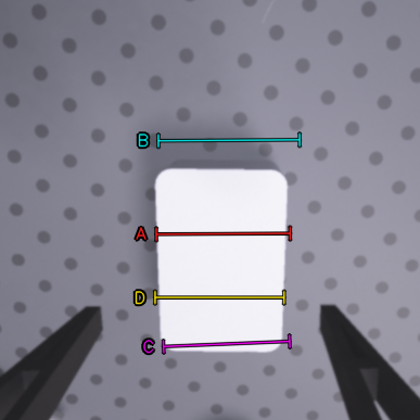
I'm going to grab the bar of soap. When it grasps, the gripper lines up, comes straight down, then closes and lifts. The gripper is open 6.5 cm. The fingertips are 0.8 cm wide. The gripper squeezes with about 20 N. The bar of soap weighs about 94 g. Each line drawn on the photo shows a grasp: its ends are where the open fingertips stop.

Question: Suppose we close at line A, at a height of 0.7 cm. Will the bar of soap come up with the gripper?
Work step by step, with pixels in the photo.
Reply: Open fingertips: (156, 234) and (290, 233)
Way in: clear.
The fingers overlap it by 1.8 cm from their tips.
Width at the pads: 5.5 cm
Once gripped, the pads press on it head-on.
Weight: about 94 g
Center of mass: (222, 252), 0.8 cm horizontally from the middle of where it's gripped
The pads can hold that.
Answer: Yes.
